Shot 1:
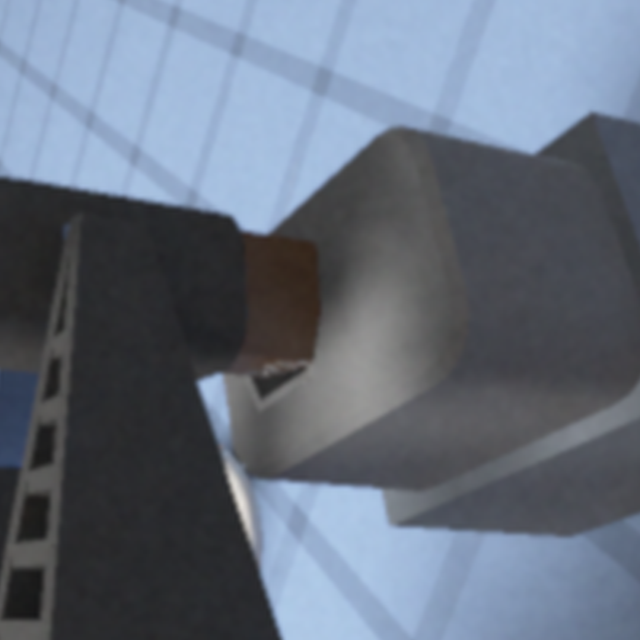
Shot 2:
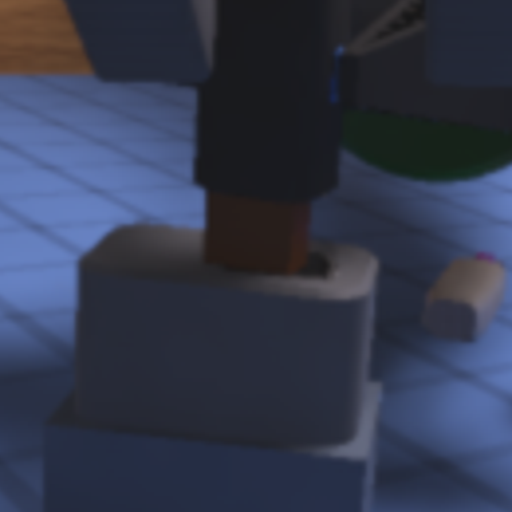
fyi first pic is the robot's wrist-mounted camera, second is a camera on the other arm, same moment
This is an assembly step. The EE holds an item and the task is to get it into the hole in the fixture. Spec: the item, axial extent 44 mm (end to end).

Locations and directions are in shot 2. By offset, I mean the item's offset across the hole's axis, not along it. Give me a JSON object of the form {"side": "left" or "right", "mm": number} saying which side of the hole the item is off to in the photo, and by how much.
{"side": "left", "mm": 3.6}
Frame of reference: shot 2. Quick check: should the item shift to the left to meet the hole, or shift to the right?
It should shift to the right.
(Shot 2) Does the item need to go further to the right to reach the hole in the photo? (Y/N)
Y
